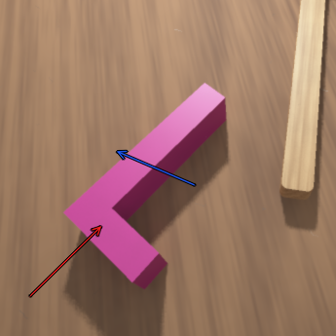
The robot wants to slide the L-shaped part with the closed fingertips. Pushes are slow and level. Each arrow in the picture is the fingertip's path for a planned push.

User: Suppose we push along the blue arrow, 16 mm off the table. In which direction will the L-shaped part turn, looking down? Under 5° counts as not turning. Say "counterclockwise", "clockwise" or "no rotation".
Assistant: counterclockwise
